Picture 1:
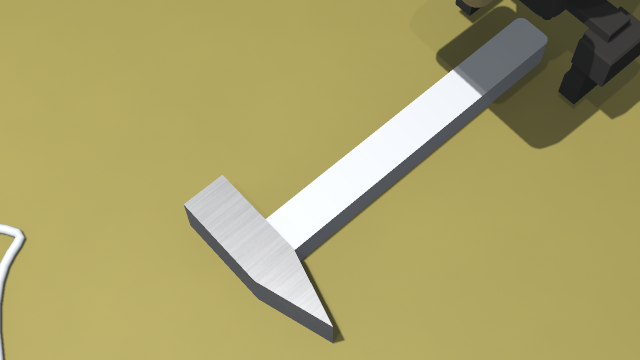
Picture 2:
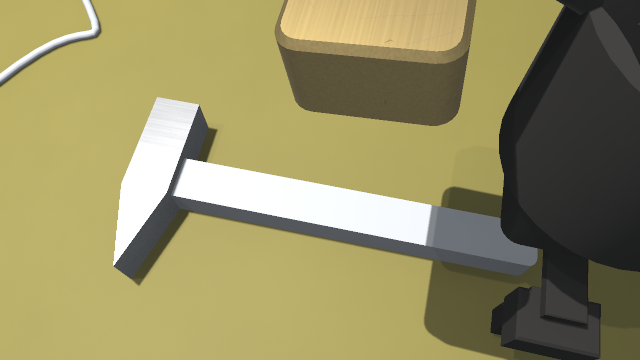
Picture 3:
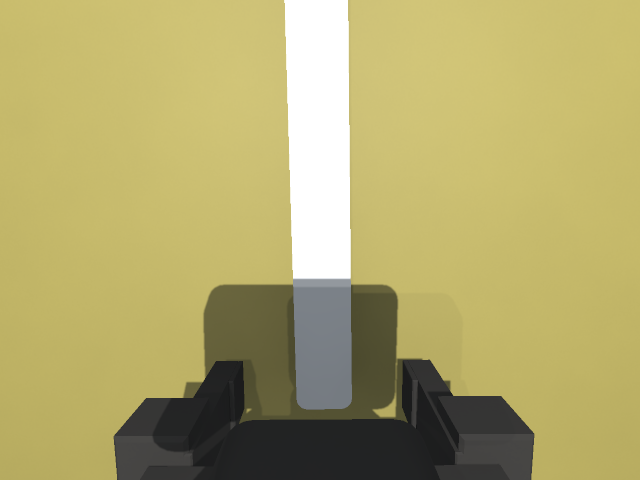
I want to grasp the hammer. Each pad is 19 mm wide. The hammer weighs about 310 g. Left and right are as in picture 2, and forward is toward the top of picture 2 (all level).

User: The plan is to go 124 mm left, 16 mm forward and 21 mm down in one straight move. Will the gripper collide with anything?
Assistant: Yes.
